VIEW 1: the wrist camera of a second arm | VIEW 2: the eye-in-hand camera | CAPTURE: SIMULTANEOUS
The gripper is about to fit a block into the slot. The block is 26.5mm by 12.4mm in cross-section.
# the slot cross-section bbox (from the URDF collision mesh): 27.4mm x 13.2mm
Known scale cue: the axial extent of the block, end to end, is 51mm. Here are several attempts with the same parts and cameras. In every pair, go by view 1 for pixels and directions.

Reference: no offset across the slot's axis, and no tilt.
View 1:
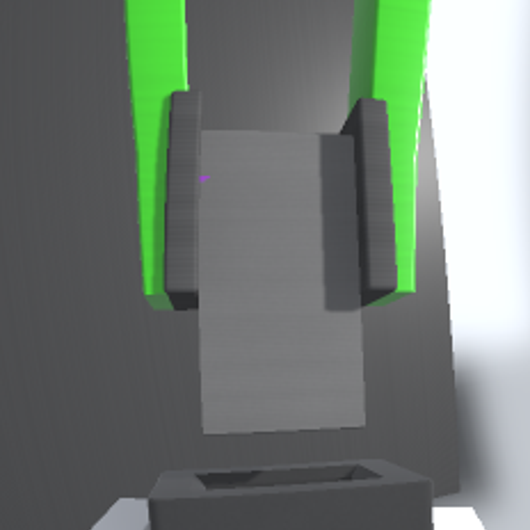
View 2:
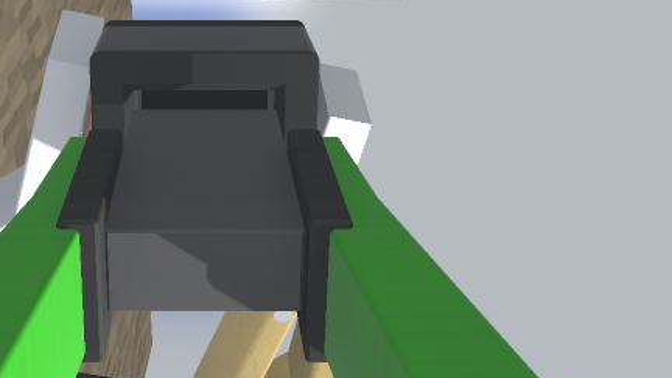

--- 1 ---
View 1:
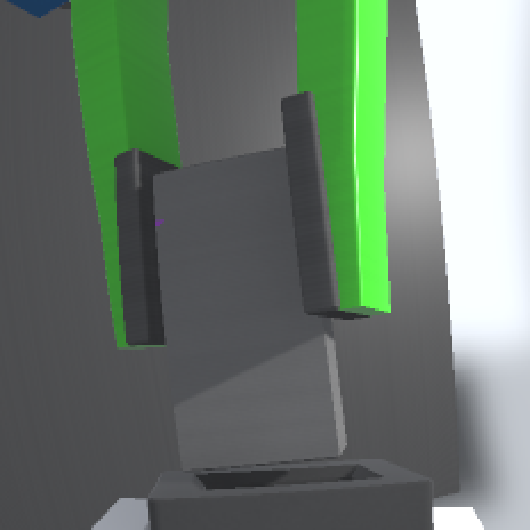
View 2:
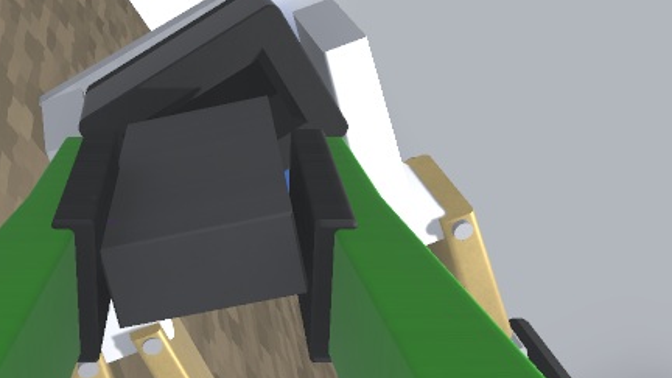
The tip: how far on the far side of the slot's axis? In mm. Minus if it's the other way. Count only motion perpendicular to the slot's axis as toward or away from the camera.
-0.2
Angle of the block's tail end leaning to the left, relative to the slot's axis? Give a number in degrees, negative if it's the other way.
5
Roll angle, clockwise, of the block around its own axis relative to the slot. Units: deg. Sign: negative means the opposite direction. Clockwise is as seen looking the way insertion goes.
19
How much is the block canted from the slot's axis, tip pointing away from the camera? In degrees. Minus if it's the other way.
1
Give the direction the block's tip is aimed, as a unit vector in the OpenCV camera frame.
[0.12, 0.99, 0.02]

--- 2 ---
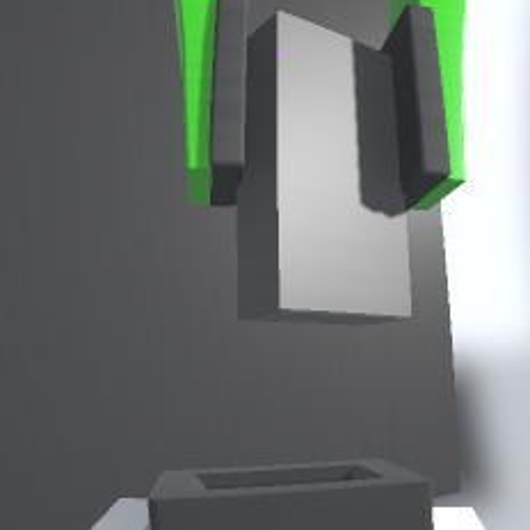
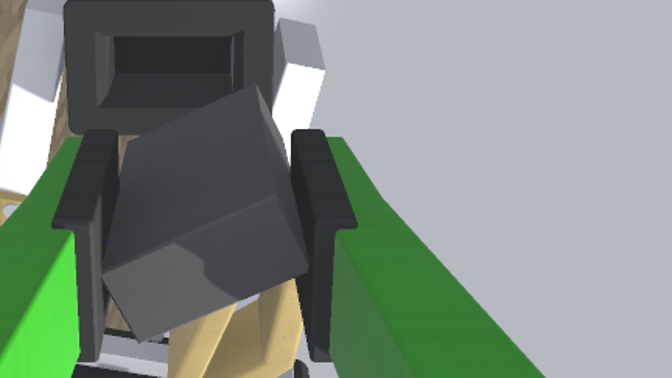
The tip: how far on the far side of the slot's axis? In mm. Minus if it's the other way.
-5.0
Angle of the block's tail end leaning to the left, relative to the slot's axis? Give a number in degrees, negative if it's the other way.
0
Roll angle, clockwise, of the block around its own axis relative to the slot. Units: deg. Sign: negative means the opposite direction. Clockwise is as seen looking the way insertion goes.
-26
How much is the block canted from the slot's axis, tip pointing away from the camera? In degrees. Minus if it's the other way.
0
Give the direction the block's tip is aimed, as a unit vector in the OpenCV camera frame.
[0.04, 1.00, -0.01]

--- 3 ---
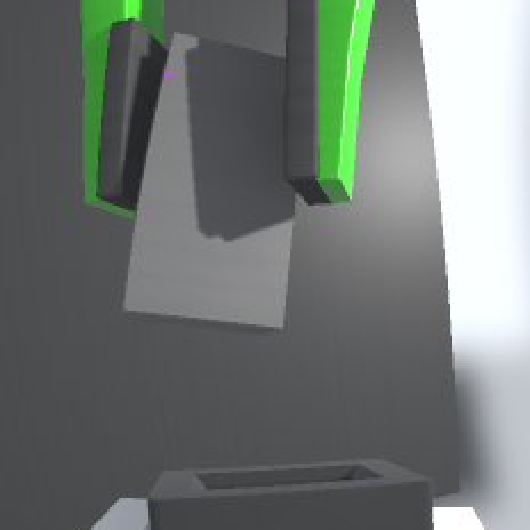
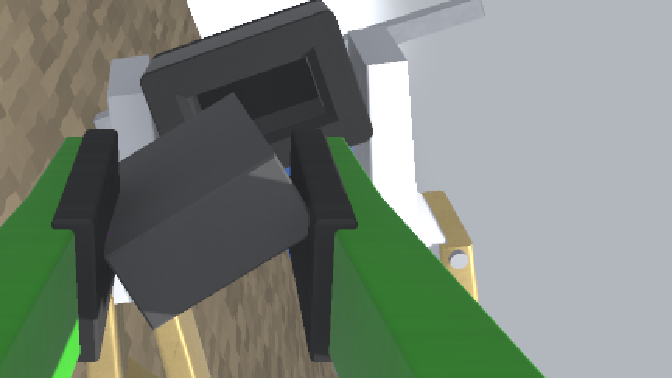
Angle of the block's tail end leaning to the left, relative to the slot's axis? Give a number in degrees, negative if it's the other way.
-7
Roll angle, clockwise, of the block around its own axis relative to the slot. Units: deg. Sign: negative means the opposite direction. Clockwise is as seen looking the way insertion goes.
-11
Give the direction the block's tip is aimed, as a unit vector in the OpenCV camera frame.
[-0.08, 1.00, -0.03]

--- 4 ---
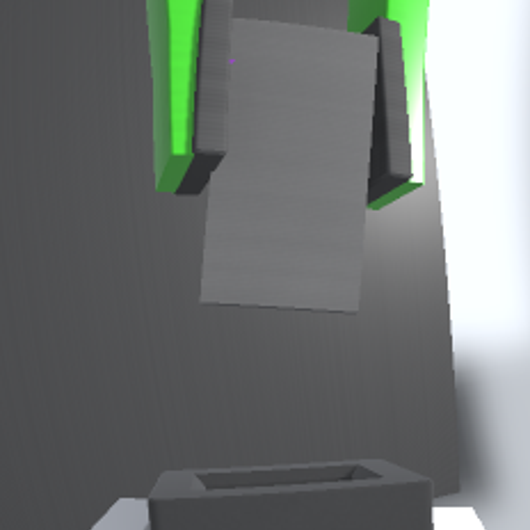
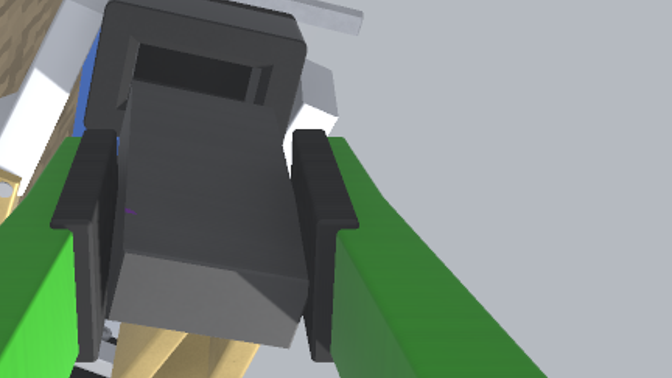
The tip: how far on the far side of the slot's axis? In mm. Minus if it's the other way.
2.2
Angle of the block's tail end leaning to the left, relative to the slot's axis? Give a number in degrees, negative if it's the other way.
-6
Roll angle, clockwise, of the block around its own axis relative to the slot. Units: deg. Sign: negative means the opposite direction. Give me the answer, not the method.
1
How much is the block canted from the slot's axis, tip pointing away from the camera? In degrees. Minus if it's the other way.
8
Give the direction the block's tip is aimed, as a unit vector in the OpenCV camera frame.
[-0.07, 0.99, 0.12]
